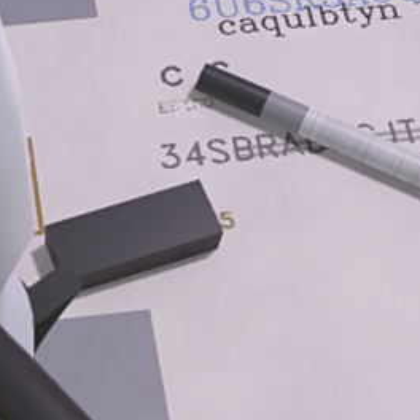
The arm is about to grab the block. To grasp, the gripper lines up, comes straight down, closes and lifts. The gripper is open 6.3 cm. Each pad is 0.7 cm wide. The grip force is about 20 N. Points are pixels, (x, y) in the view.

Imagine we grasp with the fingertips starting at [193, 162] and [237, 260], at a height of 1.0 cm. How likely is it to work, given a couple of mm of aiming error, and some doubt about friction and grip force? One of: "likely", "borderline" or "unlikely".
borderline
